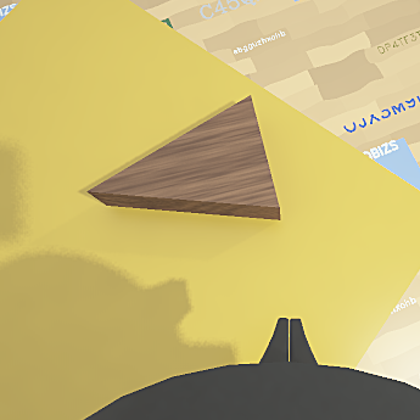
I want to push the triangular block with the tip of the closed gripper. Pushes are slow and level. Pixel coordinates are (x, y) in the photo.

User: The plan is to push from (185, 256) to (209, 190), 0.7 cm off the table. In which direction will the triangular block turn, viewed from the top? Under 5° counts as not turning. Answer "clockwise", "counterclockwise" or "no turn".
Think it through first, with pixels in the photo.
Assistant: In the photo, it goes mostly up.
The center of mass is at (210, 172). Projected to the push's height, it's at (212, 176).
The push's line passes through the center of mass.
Pushing up, through the center of mass, slides it with almost no turn.
Answer: no turn
